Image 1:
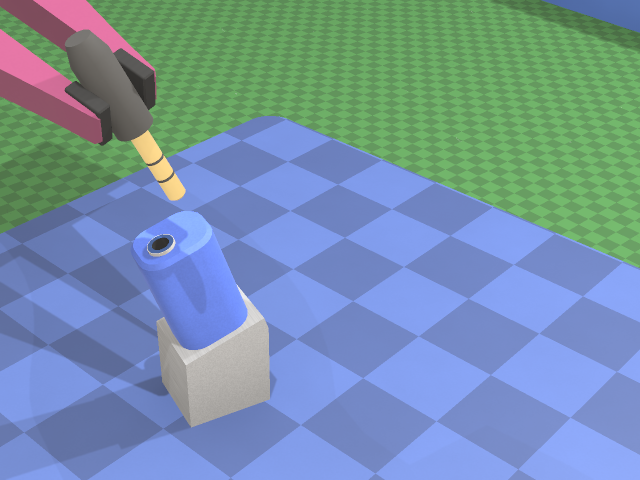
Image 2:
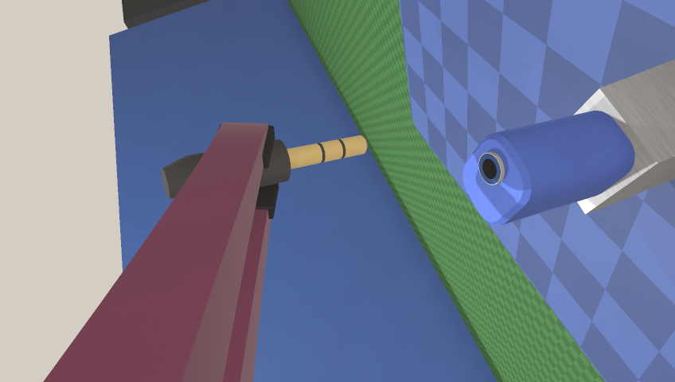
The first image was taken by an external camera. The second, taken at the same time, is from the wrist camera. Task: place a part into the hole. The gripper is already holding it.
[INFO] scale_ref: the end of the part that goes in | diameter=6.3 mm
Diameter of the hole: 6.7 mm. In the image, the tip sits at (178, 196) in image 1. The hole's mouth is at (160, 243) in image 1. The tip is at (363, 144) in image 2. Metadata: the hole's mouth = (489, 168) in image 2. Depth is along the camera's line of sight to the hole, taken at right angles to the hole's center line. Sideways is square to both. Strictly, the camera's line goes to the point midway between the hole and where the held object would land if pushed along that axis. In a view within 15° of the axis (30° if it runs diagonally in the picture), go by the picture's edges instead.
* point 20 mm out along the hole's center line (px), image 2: (437, 182)
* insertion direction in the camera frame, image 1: [0.25, 0.72, 0.64]
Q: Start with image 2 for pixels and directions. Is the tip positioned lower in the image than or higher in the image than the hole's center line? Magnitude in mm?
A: higher, 17.2 mm
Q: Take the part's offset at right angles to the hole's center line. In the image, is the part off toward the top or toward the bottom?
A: Top
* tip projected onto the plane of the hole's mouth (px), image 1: (209, 264)
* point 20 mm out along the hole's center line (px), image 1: (140, 203)
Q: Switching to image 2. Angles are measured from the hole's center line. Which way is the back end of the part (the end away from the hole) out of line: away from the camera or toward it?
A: Toward it
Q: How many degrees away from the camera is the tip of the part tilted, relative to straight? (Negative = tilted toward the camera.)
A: 7.1°
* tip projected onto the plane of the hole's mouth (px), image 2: (443, 127)
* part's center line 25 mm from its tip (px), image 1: (142, 139)
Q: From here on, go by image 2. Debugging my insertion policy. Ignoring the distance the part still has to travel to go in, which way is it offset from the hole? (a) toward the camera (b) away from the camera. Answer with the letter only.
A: b
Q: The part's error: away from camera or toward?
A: Away from the camera.
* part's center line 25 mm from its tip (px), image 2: (296, 157)
